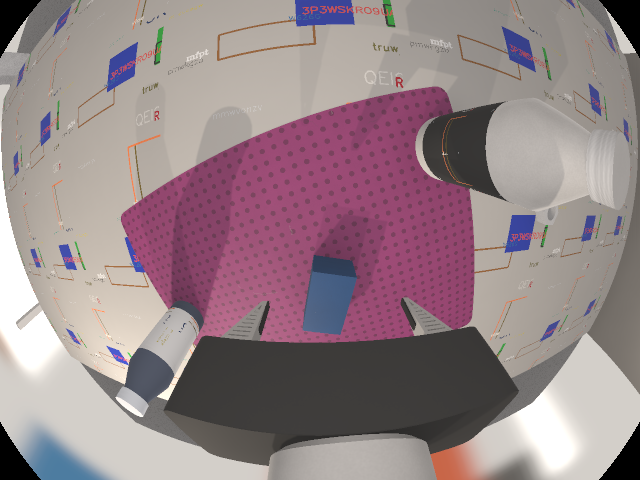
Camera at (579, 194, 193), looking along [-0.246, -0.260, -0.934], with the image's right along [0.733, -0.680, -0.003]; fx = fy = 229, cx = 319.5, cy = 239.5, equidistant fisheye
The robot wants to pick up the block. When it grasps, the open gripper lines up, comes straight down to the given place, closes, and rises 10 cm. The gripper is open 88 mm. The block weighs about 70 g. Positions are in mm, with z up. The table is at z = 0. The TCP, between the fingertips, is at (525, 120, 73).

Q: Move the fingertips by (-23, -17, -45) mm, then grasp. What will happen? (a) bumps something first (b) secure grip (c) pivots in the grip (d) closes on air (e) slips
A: b

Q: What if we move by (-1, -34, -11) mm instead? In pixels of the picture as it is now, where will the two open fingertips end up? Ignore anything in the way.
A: (305, 322) and (417, 316)
